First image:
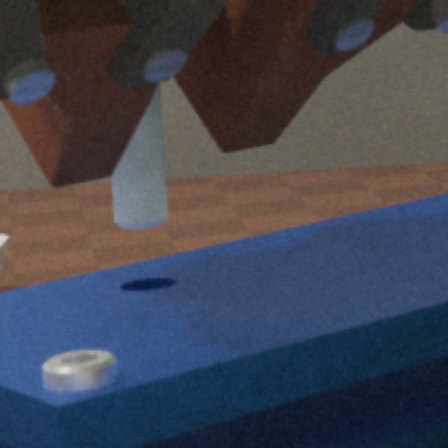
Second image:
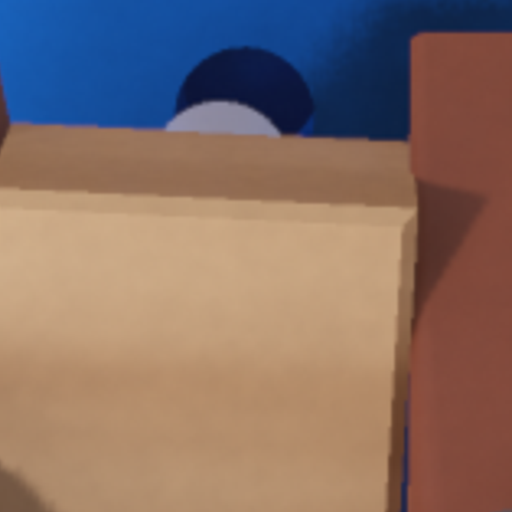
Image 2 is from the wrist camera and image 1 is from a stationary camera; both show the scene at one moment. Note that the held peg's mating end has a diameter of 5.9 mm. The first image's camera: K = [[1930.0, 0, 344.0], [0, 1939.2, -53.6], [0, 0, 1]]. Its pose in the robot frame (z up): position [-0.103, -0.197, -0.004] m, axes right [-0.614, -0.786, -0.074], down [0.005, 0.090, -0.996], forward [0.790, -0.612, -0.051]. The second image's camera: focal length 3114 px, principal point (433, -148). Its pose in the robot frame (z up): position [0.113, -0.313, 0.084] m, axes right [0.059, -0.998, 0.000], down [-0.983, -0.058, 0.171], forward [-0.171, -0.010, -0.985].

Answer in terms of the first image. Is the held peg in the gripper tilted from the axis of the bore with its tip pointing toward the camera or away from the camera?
Toward

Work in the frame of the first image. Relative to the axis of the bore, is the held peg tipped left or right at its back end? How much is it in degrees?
Right, 1.1 degrees

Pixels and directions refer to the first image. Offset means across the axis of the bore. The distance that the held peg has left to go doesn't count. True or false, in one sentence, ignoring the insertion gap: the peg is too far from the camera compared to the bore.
False, it is not too far from the camera.
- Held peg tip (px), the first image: (141, 225)
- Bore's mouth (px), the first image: (148, 284)
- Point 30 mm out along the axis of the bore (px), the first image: (126, 11)
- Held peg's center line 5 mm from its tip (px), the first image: (138, 179)
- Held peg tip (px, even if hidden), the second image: (220, 167)
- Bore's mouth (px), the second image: (244, 115)
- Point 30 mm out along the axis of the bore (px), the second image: (193, 335)
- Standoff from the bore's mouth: 6.7 mm
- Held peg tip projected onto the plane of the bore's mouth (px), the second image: (230, 125)
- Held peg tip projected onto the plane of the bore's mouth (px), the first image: (146, 286)

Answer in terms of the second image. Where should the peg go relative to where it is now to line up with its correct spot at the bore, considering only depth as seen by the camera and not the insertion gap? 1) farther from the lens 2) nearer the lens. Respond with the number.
2

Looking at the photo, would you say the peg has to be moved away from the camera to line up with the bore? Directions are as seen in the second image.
No
